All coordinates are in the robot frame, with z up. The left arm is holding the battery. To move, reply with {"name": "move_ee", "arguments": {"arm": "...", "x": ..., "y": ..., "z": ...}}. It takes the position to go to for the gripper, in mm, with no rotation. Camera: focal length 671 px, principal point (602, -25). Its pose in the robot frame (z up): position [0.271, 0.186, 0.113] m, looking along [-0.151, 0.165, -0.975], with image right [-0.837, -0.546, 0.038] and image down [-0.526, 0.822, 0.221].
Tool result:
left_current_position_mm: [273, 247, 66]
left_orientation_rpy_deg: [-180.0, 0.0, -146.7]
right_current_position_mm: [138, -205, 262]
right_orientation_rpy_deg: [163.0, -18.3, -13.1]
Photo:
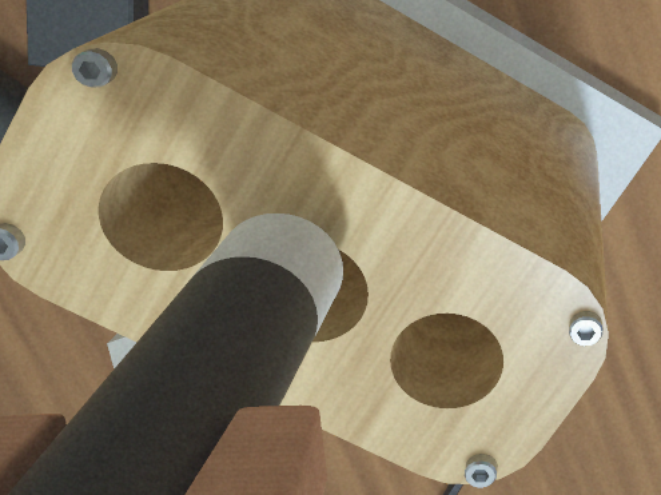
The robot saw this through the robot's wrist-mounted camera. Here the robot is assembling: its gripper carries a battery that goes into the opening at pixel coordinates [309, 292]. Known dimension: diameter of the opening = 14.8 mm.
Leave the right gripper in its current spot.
{"name": "move_ee", "arguments": {"arm": "right", "x": 138, "y": -205, "z": 262}}
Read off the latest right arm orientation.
[163.0, -18.3, -13.1]
